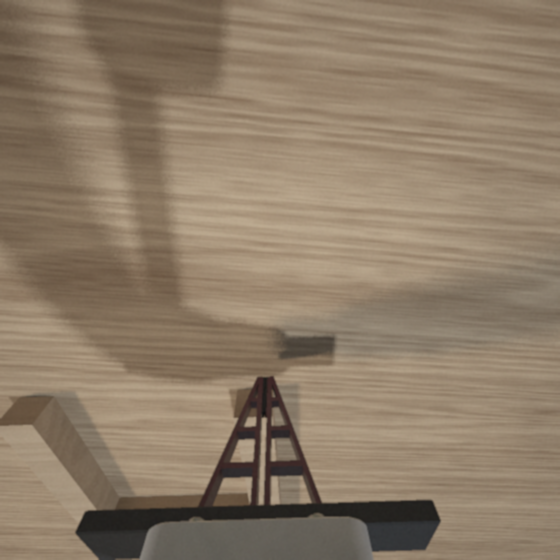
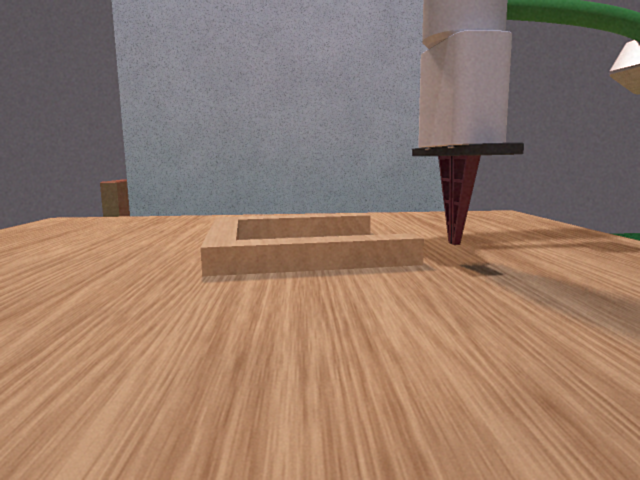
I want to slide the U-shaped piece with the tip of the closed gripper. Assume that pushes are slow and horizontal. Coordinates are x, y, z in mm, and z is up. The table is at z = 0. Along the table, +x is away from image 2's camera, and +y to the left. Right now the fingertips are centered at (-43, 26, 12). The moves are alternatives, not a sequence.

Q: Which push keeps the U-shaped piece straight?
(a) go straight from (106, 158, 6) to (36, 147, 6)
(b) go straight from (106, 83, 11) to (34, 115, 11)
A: (a)
